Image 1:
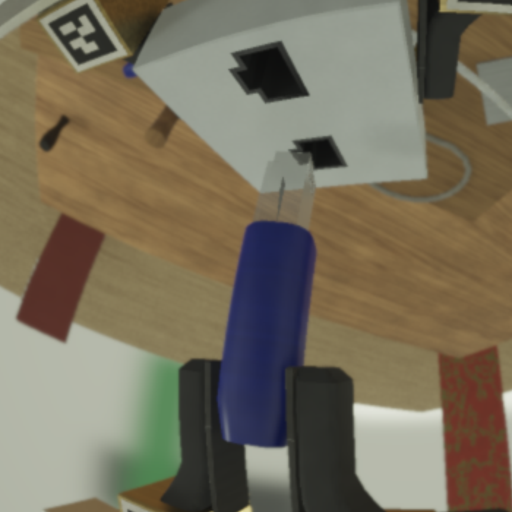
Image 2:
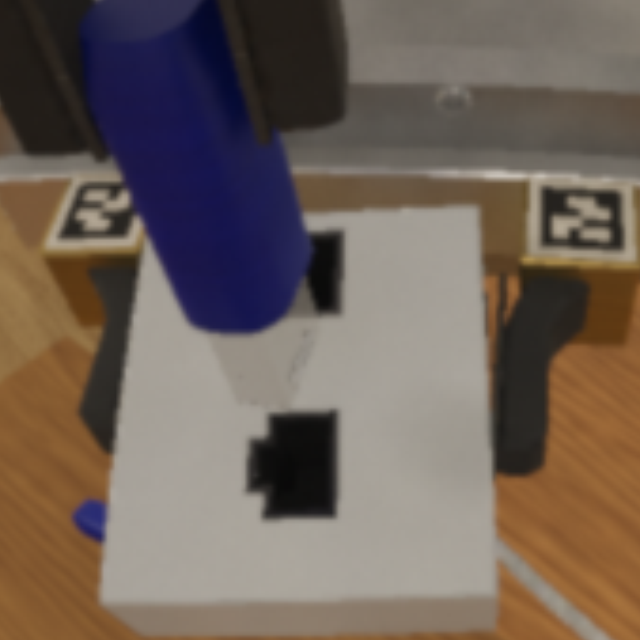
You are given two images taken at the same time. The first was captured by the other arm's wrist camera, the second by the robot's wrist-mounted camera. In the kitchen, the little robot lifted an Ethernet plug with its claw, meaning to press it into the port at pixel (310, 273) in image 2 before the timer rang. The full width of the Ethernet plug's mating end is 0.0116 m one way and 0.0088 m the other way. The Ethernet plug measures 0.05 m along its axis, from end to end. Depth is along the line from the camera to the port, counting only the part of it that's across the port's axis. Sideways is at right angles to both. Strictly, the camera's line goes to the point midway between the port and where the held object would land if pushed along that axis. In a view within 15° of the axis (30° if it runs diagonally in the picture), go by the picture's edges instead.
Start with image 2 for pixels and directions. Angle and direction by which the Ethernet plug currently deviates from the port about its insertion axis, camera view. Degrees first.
14° clockwise

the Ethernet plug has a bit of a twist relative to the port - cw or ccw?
cw

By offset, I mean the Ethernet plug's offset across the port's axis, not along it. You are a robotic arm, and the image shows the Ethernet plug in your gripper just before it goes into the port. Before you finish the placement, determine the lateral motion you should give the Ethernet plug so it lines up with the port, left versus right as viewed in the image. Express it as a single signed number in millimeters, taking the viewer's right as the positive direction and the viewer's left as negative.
+7.0 mm

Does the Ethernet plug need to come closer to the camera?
No.

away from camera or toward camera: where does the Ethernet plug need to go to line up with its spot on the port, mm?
away from camera, 17.2 mm

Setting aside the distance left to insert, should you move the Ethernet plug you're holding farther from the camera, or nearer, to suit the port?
Farther

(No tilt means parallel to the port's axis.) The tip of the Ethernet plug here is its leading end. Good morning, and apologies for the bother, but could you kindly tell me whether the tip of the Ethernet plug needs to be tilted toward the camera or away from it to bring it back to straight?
Away
